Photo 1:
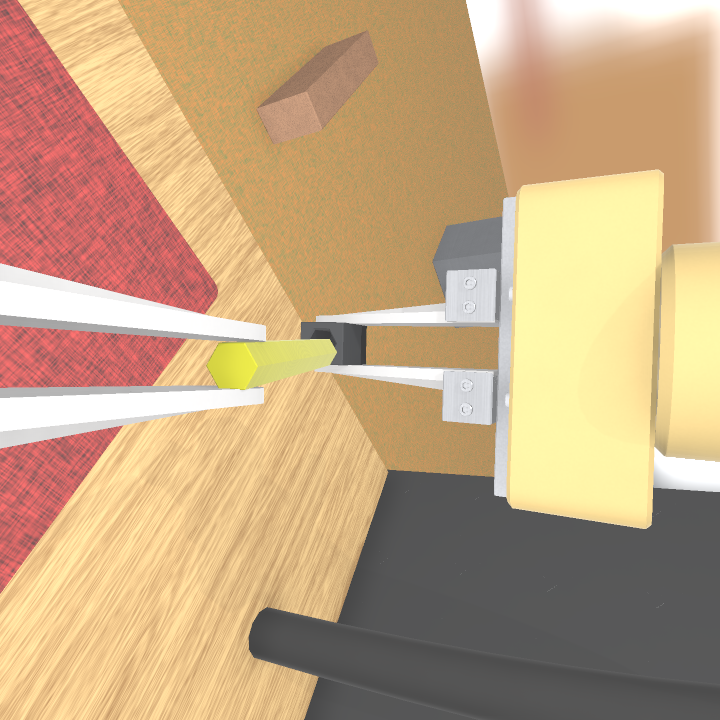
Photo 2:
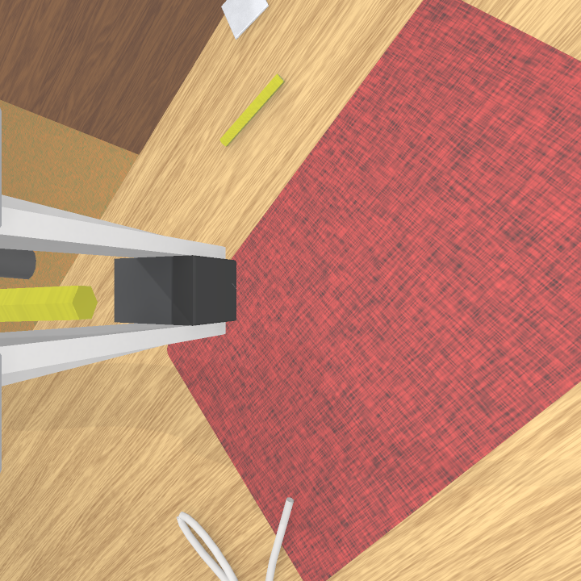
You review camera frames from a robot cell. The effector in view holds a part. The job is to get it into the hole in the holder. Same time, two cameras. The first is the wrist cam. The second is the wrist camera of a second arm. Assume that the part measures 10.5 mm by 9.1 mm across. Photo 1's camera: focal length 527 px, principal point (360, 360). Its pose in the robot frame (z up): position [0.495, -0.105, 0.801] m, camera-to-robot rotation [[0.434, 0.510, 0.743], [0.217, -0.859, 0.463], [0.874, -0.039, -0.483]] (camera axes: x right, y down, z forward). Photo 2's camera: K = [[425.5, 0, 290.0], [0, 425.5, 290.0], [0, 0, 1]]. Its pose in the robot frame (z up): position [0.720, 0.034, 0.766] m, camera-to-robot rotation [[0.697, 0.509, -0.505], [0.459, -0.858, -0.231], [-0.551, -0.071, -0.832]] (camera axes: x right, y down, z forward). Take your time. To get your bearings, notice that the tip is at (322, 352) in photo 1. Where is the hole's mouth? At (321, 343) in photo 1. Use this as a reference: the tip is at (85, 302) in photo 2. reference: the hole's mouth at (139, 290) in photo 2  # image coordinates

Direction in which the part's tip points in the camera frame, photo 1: [0.14, -0.05, 0.99]
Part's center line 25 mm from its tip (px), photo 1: (305, 354)
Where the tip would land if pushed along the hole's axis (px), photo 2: (120, 303)
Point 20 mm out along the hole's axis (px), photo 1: (295, 341)
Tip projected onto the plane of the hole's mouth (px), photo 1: (337, 352)

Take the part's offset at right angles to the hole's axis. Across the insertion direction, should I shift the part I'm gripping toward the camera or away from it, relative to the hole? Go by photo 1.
I should shift it away from the camera.

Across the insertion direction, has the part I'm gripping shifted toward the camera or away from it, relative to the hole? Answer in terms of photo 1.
It has shifted toward the camera.
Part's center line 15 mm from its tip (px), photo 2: (38, 304)

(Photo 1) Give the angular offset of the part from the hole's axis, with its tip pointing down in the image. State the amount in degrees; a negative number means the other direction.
-2

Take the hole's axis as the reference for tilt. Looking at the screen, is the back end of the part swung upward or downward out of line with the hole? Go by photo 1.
downward
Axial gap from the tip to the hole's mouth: 12.8 mm

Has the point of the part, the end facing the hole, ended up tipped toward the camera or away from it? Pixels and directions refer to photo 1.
Away from it

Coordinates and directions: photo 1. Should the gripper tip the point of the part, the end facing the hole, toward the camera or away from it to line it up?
Toward the camera
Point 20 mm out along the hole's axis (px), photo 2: (88, 290)

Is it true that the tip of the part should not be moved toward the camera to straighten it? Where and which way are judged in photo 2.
No

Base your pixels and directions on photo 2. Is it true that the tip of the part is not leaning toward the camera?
Yes
